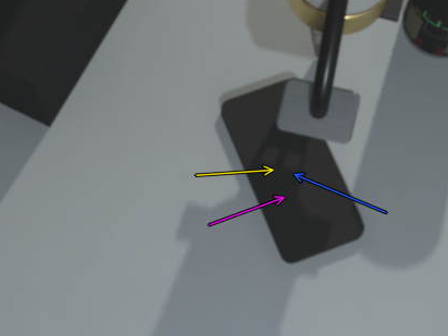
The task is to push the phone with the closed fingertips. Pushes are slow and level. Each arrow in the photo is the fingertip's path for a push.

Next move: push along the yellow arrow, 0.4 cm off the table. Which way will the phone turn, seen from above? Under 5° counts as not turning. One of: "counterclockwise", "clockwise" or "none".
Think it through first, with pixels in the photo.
The push goes from (196, 175) to (272, 170).
In the photo, it goes mostly right.
The center of mass is at (290, 168).
The push's line passes through the center of mass.
Pushing right, through the center of mass, slides it with almost no turn.
Answer: none
